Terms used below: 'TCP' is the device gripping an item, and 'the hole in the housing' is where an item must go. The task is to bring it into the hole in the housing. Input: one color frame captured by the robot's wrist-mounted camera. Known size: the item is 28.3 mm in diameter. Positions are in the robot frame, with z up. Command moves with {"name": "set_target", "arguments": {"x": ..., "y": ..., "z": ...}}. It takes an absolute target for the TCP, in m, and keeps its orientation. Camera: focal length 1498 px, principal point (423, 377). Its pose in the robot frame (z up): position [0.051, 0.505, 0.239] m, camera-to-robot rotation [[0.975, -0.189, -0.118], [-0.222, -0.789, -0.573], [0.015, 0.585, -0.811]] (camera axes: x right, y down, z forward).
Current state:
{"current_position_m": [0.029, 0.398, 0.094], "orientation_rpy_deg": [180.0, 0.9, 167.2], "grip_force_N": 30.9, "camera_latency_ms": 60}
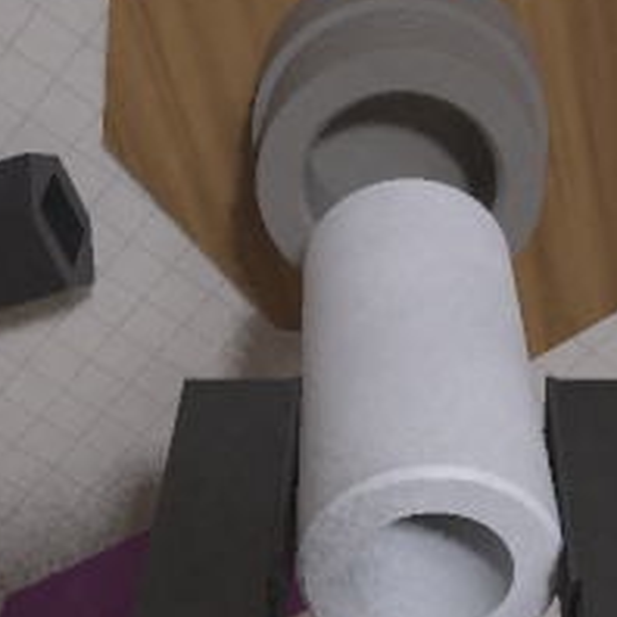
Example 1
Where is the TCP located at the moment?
[0.029, 0.398, 0.094]
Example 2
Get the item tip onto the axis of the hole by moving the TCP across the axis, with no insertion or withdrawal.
{"name": "set_target", "arguments": {"x": 0.027, "y": 0.395, "z": 0.094}}
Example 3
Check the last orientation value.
[180.0, 0.9, 167.2]
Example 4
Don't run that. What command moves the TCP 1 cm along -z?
{"name": "set_target", "arguments": {"x": 0.029, "y": 0.398, "z": 0.084}}
